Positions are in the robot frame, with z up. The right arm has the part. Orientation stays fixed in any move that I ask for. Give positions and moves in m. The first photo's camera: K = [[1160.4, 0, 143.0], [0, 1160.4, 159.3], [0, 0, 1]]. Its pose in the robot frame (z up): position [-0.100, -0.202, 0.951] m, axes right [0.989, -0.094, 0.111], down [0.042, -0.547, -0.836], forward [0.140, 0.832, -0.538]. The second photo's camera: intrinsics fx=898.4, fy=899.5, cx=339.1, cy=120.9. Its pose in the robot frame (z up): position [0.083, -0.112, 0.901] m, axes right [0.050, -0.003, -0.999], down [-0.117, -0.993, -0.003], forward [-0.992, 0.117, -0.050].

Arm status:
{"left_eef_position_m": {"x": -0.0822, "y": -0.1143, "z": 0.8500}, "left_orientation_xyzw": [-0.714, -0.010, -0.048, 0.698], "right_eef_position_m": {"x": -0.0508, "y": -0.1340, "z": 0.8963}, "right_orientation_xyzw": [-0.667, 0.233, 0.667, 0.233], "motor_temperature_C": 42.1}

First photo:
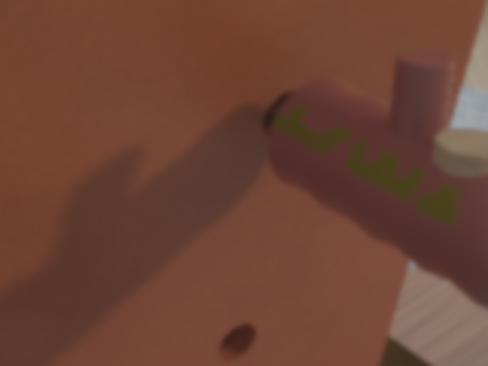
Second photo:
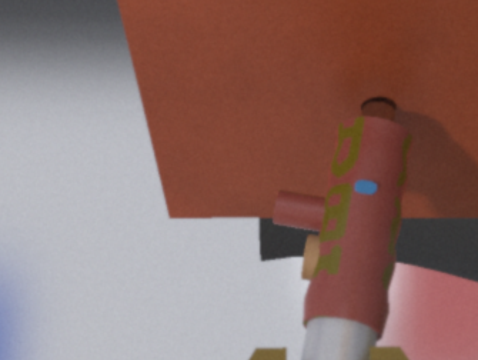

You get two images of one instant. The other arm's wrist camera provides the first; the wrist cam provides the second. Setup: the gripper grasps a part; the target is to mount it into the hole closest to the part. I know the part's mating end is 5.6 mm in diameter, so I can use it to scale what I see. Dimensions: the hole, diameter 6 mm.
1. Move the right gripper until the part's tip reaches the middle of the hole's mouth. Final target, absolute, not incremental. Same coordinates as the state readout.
{"x": -0.0511, "y": -0.1334, "z": 0.8963}
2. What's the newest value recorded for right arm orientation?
[-0.667, 0.233, 0.667, 0.233]
